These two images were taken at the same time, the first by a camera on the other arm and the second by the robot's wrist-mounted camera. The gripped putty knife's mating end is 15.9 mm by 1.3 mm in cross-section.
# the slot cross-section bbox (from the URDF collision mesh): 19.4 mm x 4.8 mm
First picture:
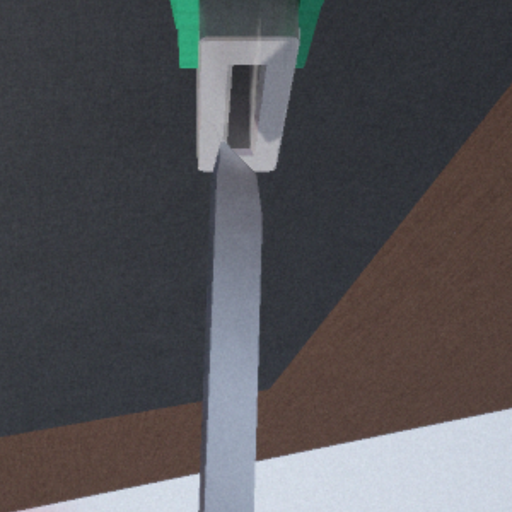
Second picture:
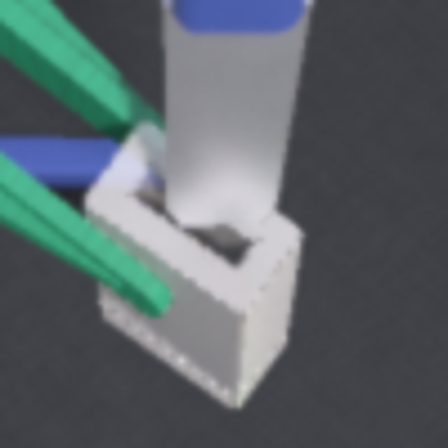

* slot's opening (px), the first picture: (242, 114)
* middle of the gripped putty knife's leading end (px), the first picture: (239, 158)
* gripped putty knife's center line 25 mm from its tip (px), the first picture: (235, 283)
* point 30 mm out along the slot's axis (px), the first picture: (244, 265)
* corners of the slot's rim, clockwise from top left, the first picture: (232, 69), (261, 69), (250, 152), (226, 152)
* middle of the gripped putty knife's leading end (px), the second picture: (219, 222)
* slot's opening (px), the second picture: (192, 216)
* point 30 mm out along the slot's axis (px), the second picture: (191, 124)
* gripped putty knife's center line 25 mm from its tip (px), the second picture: (224, 158)
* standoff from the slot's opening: 5.0 mm
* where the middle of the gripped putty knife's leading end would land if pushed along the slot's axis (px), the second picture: (219, 236)
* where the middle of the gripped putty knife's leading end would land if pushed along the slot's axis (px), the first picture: (238, 135)
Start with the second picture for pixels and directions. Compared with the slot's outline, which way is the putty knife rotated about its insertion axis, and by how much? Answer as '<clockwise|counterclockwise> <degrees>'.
counterclockwise 37
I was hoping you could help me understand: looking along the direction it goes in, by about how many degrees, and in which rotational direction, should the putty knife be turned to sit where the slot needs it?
37° clockwise
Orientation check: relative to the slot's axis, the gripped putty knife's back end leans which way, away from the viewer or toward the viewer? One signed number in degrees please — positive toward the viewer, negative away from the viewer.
3
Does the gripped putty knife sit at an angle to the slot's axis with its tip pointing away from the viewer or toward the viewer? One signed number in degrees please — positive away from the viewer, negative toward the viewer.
3
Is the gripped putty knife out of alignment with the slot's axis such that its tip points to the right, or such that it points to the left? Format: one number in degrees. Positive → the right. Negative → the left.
-1
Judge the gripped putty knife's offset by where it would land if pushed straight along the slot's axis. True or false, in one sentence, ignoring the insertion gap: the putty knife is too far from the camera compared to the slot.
False, it is not too far from the camera.
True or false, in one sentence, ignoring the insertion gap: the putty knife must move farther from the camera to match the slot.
True, it must move farther from the camera.
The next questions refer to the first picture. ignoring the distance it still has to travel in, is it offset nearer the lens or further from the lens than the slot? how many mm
further from the lens, 5.1 mm
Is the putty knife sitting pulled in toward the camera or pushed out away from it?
Pushed out away from the camera, 5.1 mm.
